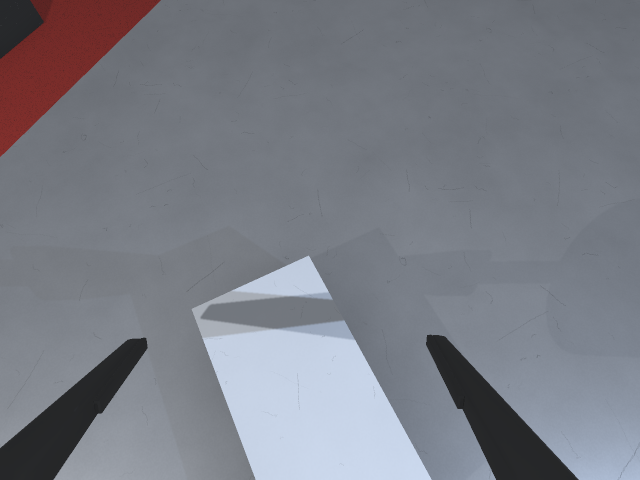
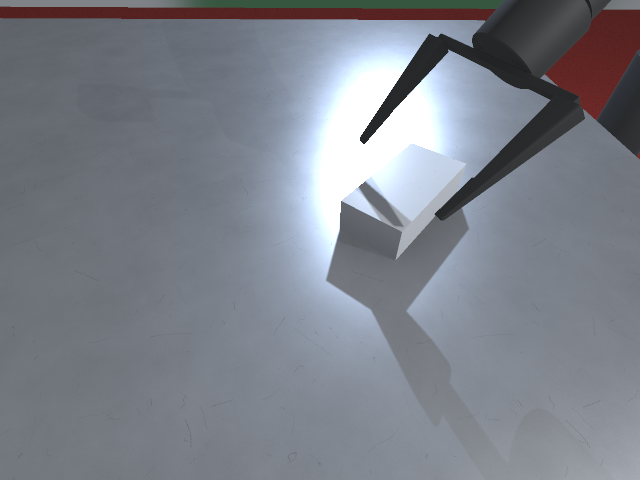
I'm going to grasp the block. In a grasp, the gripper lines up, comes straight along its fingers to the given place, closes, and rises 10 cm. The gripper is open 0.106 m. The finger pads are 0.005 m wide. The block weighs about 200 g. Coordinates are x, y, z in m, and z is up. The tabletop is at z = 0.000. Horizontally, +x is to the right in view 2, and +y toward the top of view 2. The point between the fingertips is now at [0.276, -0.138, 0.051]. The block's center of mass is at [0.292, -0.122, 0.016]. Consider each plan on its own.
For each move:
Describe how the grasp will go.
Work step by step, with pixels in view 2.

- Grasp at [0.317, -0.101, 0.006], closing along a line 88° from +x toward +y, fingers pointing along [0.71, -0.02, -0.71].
Open fingertips: [434, 228] and [415, 160]
Their height above the table: 0.006 m
Way in: a finger hits the block at [405, 204].
Answer: A finger hits the block on the way in.

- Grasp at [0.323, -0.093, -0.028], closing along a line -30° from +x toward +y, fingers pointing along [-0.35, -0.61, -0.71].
Open fingertips: [375, 195] and [472, 228]
Their height above the table: -0.028 m
Way in: a finger hits the table at [388, 161].
Answer: A finger hits the table on the way in.

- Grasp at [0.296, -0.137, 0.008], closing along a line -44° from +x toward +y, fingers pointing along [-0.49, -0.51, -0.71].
Open fingertips: [363, 188] and [464, 243]
Their height above the table: 0.008 m
Way in: clear.
The fingers overlap it by 0.037 m from their tips.
Width at the pads: 0.057 m
Once gripped, the pads press on it head-on.
Weight: about 200 g
Center of mass: [404, 195]
The pads can hold that.
Answer: It's held firmly, and lifts cleanly.
